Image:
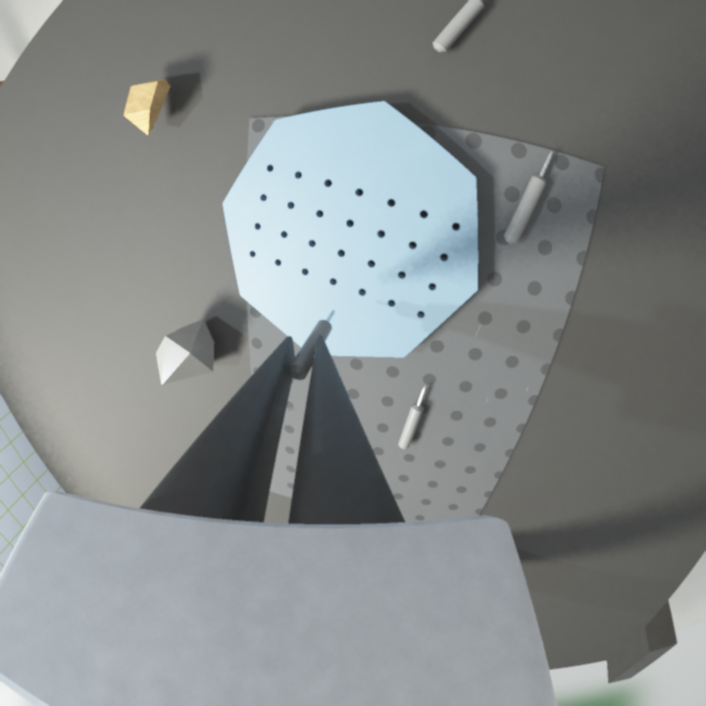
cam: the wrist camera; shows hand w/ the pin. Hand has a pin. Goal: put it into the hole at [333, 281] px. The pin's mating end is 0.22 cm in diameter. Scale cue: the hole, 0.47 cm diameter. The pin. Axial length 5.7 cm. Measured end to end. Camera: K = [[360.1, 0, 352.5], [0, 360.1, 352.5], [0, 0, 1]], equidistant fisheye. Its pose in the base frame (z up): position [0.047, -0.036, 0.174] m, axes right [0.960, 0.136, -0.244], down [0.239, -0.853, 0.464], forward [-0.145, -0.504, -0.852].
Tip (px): [334, 309]
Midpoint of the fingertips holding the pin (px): [306, 349]
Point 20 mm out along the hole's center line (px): [322, 292]
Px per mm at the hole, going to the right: 1.7
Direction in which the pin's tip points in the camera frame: [0.24, -0.57, 0.79]
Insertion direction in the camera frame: [0.24, -0.46, 0.85]
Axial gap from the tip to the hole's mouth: 20 mm
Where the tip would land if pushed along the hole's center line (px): [344, 297]
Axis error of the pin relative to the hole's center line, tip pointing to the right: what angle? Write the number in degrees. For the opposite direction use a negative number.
0
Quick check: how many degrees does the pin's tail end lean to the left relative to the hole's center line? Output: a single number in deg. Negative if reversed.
0
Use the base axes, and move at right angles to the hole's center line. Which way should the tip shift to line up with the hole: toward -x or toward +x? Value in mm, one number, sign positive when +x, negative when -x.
-8
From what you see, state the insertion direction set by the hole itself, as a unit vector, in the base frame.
[0.00, 0.00, -1.00]
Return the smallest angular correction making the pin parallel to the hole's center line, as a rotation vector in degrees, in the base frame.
[-7, -1, 0]
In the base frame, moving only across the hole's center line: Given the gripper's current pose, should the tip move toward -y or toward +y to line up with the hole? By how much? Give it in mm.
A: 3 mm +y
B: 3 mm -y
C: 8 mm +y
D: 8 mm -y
C
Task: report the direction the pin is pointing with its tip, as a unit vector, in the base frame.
[-0.02, 0.12, -0.99]
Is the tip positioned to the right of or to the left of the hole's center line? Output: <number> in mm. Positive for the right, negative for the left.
7
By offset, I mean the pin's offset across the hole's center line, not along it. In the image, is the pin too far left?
No
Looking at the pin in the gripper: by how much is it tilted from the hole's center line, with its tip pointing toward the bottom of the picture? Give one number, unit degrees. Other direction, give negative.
-7
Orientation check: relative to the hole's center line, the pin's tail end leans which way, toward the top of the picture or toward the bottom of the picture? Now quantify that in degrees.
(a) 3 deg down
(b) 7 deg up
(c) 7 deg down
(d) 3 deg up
c
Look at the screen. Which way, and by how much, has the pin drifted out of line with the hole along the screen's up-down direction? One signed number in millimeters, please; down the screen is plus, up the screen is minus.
+9 mm
